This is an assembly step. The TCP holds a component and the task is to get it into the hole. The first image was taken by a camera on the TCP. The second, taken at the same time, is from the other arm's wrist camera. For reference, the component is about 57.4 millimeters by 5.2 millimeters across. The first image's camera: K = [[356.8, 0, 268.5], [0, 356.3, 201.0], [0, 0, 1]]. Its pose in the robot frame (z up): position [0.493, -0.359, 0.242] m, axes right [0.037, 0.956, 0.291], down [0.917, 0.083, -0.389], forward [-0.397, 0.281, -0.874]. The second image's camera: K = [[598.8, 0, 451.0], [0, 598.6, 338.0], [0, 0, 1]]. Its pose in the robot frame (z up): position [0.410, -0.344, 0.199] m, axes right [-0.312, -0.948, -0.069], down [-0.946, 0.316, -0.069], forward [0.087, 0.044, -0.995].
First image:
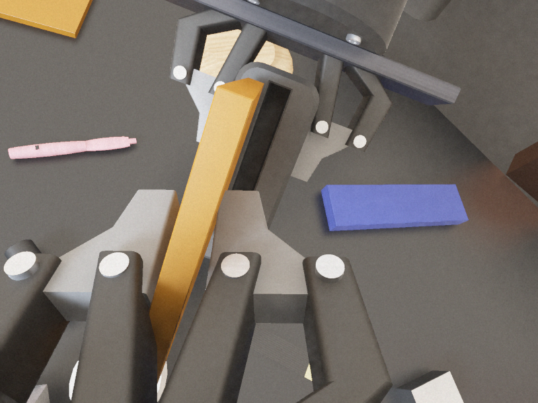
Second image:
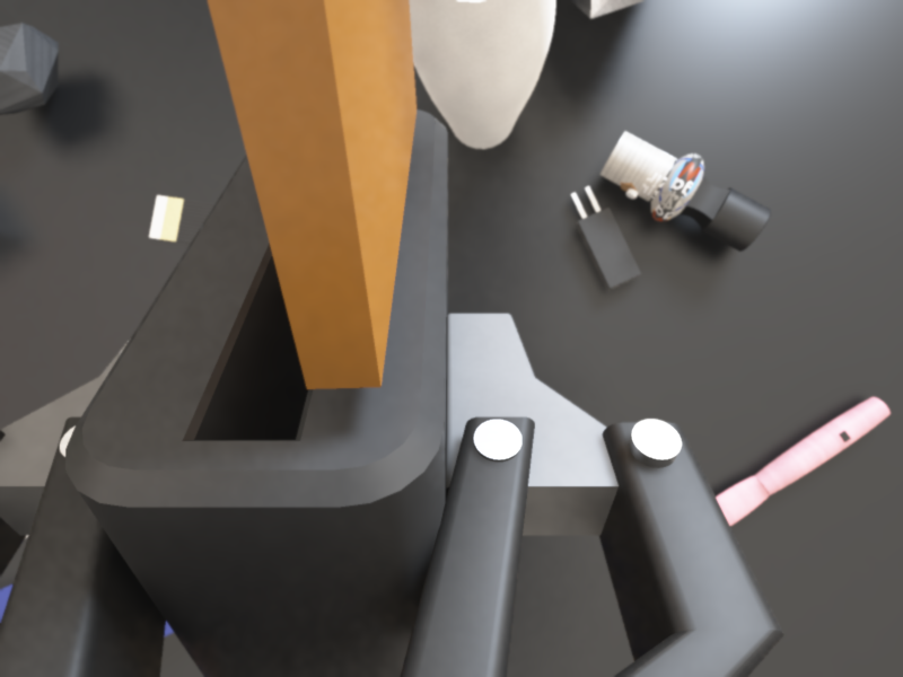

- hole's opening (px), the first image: (250, 169)
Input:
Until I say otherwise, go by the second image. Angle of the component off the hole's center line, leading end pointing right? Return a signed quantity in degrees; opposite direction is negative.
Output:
2
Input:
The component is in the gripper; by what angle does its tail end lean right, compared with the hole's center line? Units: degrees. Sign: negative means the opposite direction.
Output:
-2
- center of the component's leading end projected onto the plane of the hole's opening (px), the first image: (229, 161)
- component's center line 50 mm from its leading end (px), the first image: (201, 221)
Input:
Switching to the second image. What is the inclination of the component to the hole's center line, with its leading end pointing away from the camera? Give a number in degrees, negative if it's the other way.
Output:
-1
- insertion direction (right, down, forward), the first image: [0.03, -0.31, 0.95]
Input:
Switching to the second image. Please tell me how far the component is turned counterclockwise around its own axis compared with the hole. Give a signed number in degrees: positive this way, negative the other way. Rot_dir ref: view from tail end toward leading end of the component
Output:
0
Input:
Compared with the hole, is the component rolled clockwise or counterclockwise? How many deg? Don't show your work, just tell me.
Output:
0 degrees
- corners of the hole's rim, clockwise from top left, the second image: (323, 127), (374, 127), (294, 435), (191, 435)
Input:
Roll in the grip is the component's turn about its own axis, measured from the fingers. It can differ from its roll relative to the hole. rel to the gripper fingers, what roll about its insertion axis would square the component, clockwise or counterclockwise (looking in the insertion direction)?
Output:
counterclockwise
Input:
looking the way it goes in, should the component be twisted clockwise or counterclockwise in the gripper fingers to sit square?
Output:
counterclockwise
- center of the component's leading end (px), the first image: (228, 163)
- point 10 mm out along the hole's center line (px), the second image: (299, 141)
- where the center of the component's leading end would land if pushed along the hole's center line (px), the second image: (383, 229)
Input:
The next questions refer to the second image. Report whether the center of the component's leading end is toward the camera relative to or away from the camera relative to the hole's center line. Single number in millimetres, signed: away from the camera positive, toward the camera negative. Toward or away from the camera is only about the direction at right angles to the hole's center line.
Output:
-1.6
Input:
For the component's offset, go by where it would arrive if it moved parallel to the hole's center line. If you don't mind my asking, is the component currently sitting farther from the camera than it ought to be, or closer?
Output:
closer
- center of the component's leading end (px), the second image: (380, 204)
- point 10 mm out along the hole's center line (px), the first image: (247, 176)
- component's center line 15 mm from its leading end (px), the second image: (363, 54)
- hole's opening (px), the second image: (314, 228)
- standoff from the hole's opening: 3.1 mm
